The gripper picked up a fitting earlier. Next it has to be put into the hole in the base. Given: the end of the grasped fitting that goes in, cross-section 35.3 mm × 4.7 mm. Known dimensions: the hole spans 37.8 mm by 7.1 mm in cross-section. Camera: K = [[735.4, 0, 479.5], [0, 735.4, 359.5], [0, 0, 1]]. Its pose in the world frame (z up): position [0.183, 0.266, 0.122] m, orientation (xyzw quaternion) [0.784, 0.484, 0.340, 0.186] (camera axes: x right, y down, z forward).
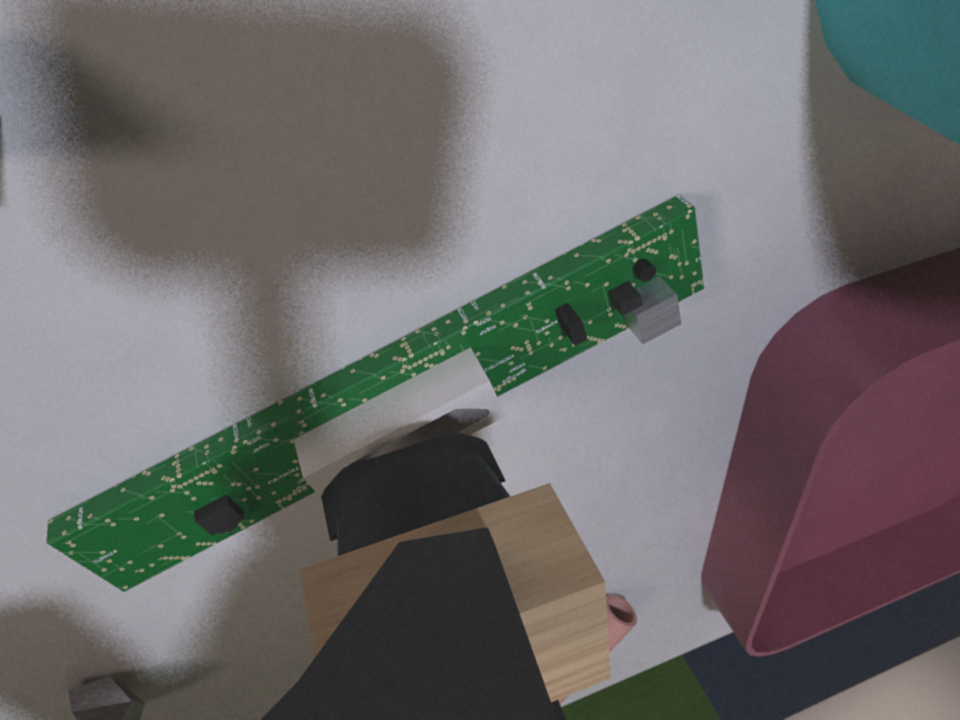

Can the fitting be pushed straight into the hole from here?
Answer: No. Tilt the fitting's rear end 7° away from the camera, pivoting on its leading end. Roll it 13° counterclockwise, as seen from its rear end. Shift the fitting 2.1 mm right and 4.2 mm away from the camera. Then guide it straight in.
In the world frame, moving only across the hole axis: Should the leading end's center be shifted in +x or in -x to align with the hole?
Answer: +x
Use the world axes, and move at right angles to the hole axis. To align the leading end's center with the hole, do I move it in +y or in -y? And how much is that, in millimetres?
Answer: 1.4 mm +y
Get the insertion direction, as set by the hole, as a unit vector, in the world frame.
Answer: [0.00, 0.00, -1.00]
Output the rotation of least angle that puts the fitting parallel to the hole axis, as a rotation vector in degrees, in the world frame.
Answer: [-1, 7, 0]
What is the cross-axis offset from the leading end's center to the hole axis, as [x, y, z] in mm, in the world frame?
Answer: [4.5, 1.4, 0.0]
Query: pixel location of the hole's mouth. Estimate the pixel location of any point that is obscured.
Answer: [408, 446]
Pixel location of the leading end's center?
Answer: [401, 456]
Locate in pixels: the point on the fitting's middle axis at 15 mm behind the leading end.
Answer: [419, 508]
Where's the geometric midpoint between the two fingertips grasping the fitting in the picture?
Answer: [480, 606]
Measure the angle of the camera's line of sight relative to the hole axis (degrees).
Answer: 49
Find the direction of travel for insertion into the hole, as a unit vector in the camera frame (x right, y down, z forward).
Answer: [-0.35, -0.62, 0.70]
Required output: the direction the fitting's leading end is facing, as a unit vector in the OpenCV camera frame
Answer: [-0.31, -0.55, 0.78]
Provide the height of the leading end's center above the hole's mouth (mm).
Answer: 5.7
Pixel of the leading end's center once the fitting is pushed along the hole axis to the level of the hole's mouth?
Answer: [394, 437]
